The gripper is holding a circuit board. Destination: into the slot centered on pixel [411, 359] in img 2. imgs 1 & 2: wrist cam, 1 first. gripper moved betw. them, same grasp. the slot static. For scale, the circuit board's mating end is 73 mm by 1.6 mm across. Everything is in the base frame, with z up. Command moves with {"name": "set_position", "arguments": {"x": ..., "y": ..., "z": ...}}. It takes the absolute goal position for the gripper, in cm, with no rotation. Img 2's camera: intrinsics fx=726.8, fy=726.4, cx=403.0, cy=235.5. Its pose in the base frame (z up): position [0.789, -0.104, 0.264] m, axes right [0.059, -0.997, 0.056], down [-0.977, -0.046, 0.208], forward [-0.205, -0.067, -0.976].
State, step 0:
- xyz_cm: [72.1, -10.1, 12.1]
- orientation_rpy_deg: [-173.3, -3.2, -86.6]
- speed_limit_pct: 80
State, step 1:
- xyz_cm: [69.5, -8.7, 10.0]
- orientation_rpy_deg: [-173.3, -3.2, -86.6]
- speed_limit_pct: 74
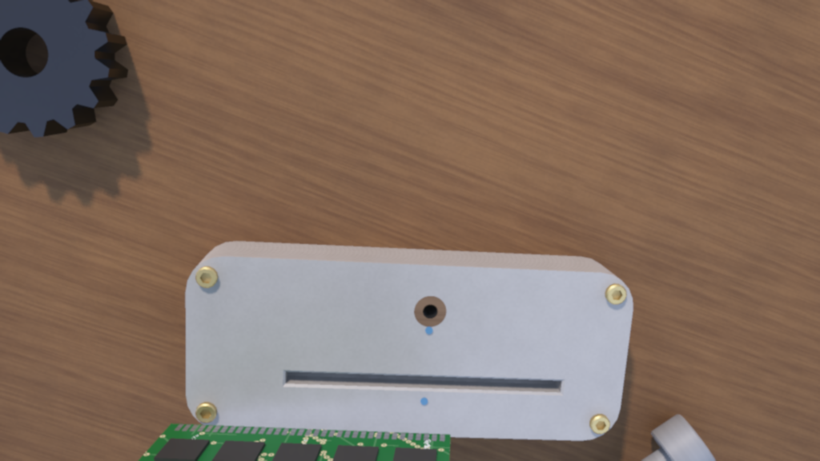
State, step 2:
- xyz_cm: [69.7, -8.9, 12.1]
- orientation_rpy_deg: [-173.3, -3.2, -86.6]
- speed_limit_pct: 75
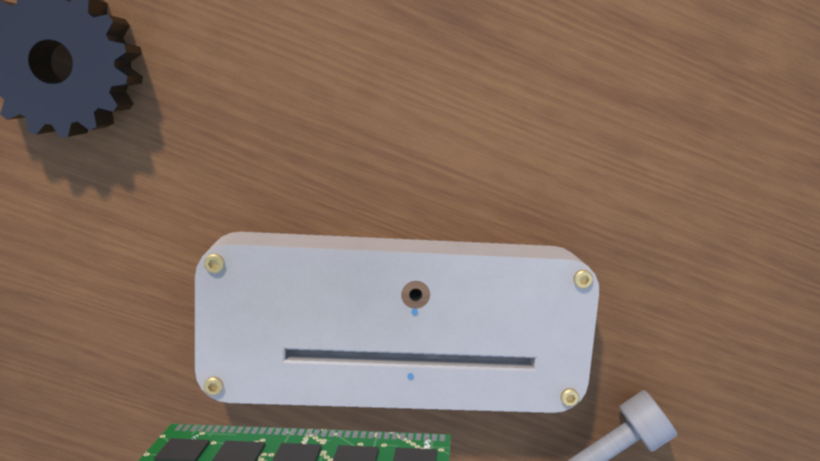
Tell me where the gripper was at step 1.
[69.5, -8.7, 10.0]
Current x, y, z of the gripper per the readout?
[69.7, -8.9, 12.1]
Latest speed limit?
75%
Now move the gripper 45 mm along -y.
{"name": "set_position", "arguments": {"x": 69.7, "y": -13.4, "z": 12.1}}
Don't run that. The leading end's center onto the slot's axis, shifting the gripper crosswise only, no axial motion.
{"name": "set_position", "arguments": {"x": 70.6, "y": -11.7, "z": 12.1}}
